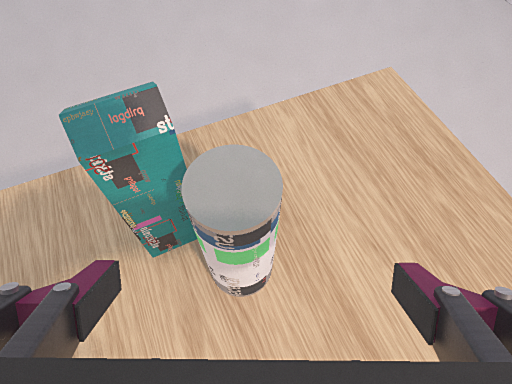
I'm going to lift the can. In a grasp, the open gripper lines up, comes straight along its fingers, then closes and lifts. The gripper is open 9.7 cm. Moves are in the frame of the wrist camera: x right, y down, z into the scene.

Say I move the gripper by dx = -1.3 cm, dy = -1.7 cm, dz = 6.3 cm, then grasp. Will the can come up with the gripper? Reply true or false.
true

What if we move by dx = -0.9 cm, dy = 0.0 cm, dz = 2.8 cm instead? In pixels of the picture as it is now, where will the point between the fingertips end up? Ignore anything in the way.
[236, 260]

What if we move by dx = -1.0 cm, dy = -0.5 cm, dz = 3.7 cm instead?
[235, 246]

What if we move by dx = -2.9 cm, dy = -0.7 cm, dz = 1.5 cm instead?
[183, 248]

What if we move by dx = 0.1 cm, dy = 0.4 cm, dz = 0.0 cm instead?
[259, 287]

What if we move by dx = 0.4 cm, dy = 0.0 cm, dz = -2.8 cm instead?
[271, 300]

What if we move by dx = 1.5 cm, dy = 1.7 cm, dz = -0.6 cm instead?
[299, 330]

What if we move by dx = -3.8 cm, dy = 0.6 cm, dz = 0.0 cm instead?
[149, 292]

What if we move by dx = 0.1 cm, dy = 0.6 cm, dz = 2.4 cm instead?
[259, 275]
